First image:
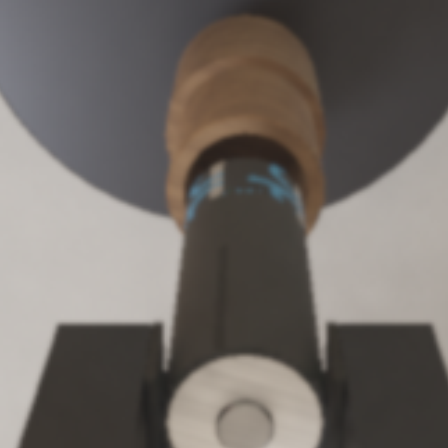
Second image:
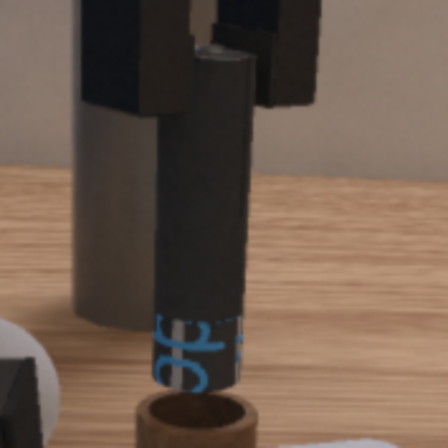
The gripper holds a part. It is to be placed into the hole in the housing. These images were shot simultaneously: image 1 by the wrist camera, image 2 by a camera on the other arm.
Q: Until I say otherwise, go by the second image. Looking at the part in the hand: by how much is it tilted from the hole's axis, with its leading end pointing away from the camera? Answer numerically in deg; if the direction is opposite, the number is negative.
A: 0.0

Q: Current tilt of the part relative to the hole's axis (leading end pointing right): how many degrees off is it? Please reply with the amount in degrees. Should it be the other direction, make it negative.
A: 0.0

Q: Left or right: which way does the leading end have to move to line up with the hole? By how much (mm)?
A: right, 0.4 mm

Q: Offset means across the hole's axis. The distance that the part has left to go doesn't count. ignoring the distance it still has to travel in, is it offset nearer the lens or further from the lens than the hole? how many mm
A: further from the lens, 0.7 mm

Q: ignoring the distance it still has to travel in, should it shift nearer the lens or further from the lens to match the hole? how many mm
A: nearer the lens, 0.7 mm
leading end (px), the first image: x=244, y=213
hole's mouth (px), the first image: x=245, y=193
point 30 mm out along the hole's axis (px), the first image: x=245, y=266
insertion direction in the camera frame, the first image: [0.00, -0.46, 0.89]
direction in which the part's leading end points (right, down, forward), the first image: [0.00, -0.46, 0.89]
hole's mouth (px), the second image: x=196, y=409
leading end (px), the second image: x=196, y=377
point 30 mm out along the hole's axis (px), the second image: x=202, y=270
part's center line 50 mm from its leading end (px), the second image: x=205, y=133
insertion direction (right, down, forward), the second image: [-0.05, 0.93, 0.37]
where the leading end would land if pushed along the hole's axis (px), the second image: x=195, y=408
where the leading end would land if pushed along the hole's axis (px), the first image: x=244, y=198
